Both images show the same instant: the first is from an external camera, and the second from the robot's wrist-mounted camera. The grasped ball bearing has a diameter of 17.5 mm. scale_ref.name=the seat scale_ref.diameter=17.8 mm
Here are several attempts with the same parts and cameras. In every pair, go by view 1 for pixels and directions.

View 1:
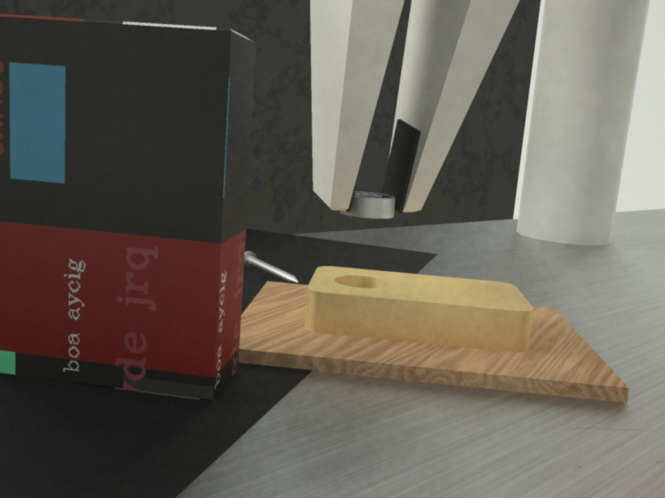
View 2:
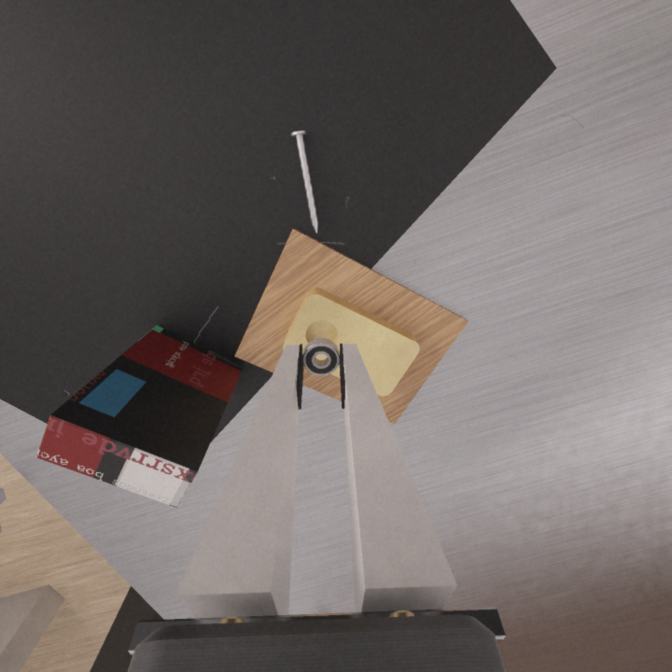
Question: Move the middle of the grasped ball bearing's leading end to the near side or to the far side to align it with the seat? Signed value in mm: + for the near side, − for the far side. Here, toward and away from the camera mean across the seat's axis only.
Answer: 0.0

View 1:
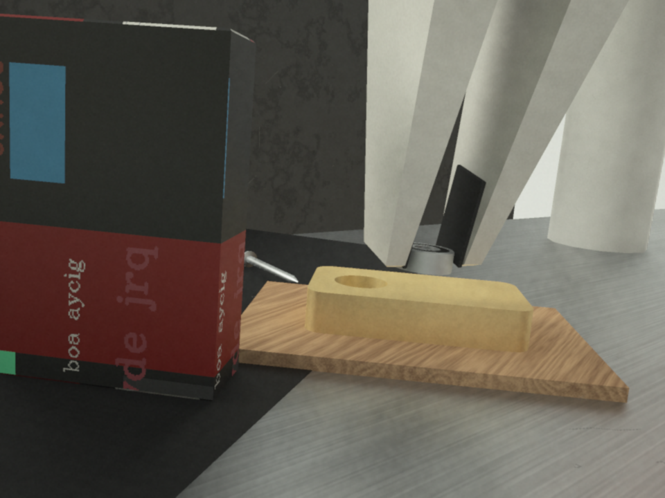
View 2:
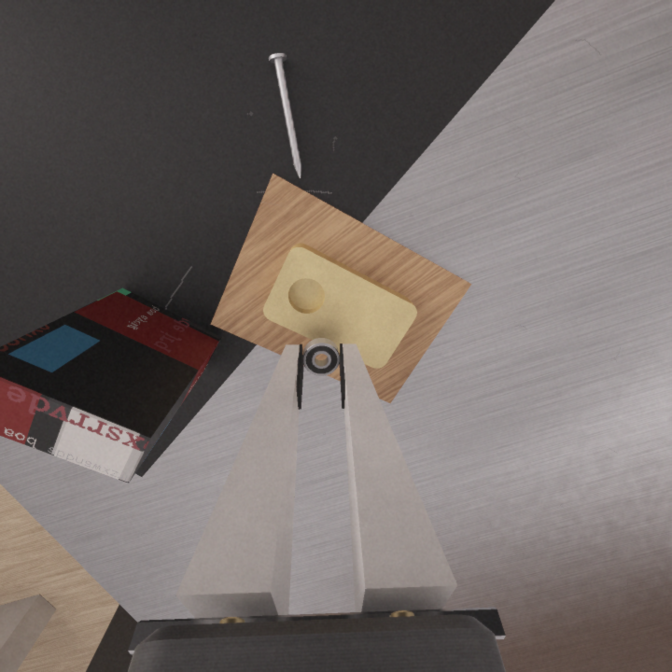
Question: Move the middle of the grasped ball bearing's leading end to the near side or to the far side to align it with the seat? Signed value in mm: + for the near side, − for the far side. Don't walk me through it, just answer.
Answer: -19.7
